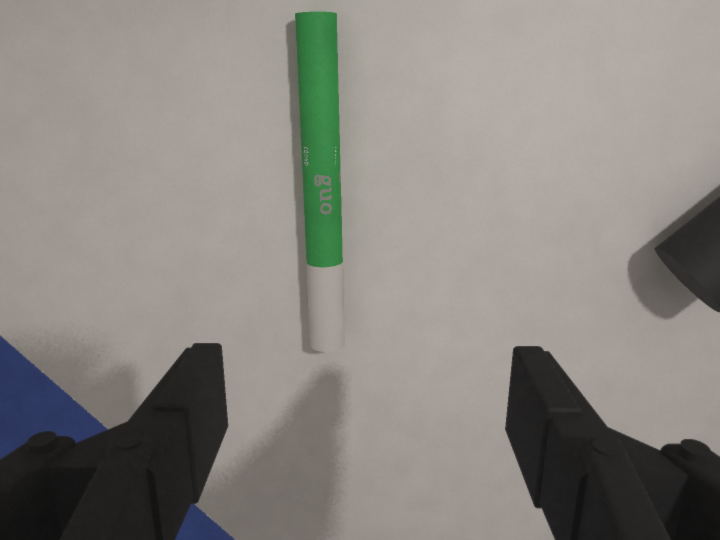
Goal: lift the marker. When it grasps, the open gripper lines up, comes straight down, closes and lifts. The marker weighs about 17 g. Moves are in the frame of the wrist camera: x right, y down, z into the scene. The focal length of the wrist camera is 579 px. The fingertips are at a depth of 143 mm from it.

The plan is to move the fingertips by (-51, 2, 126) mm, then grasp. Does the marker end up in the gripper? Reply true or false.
false

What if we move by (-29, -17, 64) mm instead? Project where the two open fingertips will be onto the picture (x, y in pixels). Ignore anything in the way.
(186, 304) and (381, 306)

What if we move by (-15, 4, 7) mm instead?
(175, 398) and (445, 401)

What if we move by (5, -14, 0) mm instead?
(247, 328) and (530, 331)

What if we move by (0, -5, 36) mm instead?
(252, 348) and (478, 350)

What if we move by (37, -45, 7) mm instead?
(375, 208) and (645, 209)

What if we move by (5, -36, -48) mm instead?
(186, 227) and (612, 230)

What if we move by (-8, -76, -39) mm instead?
(130, 8) and (520, 9)

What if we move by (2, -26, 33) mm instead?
(256, 279) and (486, 281)
